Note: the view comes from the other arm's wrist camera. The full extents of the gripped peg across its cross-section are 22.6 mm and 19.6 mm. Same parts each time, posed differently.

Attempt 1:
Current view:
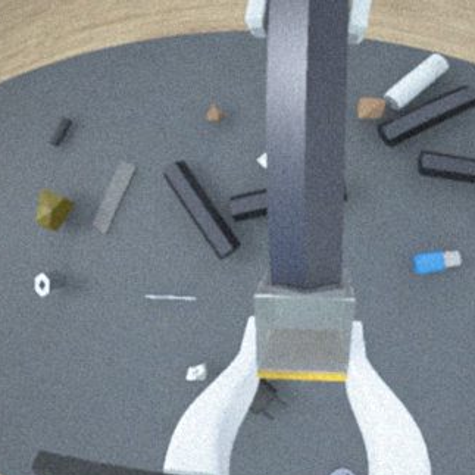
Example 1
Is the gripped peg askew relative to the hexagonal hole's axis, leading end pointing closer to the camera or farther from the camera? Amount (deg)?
farther, 1°

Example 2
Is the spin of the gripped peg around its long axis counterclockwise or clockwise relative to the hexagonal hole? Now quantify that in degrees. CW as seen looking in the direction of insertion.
counterclockwise, 1°
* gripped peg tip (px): (306,277)

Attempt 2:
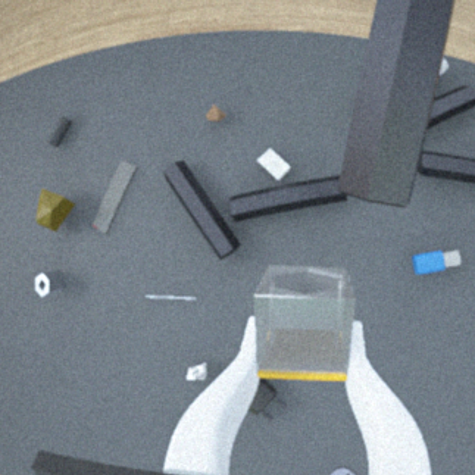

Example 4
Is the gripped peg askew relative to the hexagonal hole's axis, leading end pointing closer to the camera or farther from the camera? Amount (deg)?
farther, 5°

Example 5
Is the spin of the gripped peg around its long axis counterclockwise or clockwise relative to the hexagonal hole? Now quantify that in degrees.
clockwise, 18°
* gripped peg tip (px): (374,198)

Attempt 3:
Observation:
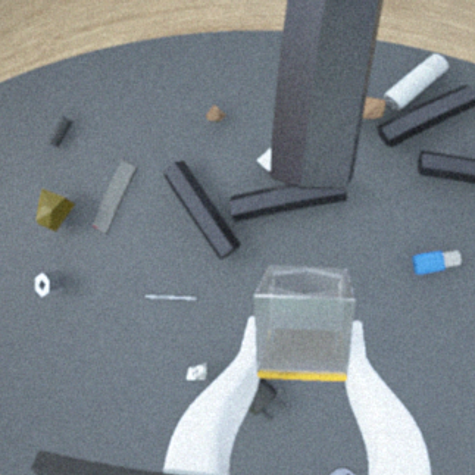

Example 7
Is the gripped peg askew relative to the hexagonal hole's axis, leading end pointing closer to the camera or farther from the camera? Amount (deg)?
farther, 15°

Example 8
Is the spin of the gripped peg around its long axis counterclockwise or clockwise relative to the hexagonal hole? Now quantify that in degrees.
clockwise, 11°
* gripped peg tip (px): (312,178)

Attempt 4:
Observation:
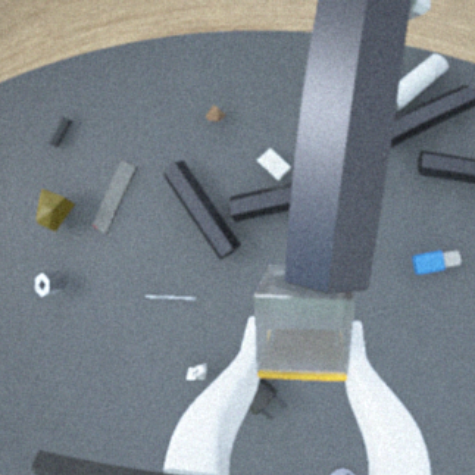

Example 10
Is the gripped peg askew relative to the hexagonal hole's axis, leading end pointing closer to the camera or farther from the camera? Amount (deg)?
0°

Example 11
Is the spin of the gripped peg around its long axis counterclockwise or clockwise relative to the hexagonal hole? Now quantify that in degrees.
0°
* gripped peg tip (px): (325,279)

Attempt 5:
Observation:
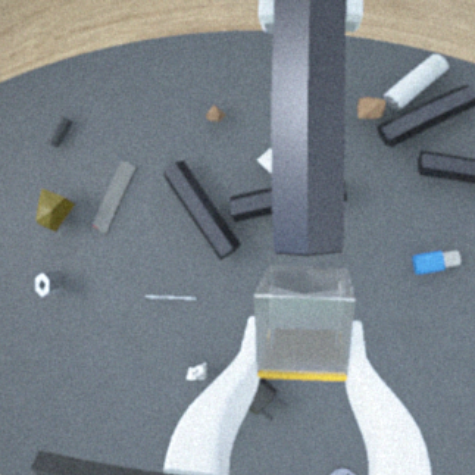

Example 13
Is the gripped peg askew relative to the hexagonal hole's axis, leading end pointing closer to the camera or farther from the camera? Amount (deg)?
closer, 3°

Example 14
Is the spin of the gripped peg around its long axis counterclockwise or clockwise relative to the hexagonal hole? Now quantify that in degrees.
0°
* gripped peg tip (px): (309,249)

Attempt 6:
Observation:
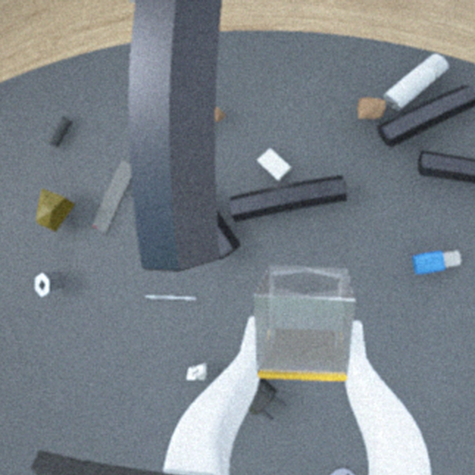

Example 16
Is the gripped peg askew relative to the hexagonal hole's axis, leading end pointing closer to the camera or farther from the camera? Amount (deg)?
farther, 4°

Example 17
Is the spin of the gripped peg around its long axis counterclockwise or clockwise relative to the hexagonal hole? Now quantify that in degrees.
counterclockwise, 18°
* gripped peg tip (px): (181,258)

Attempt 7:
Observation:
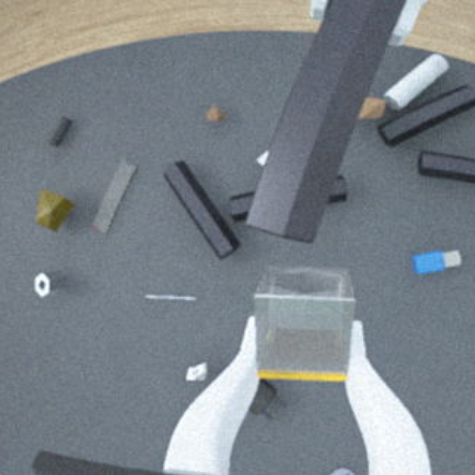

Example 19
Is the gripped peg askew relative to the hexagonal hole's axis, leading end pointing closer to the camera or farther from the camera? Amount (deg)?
closer, 6°

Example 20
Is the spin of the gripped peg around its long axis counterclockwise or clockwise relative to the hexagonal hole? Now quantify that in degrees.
counterclockwise, 11°
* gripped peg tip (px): (277,232)

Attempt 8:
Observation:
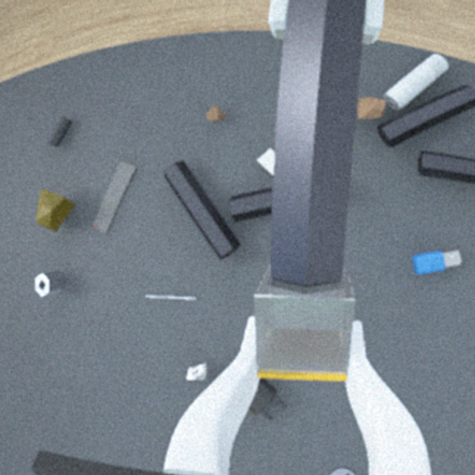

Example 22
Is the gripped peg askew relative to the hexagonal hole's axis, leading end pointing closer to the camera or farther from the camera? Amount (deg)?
0°

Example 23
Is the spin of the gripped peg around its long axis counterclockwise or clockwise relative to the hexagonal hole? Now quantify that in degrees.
0°
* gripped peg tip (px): (306,275)
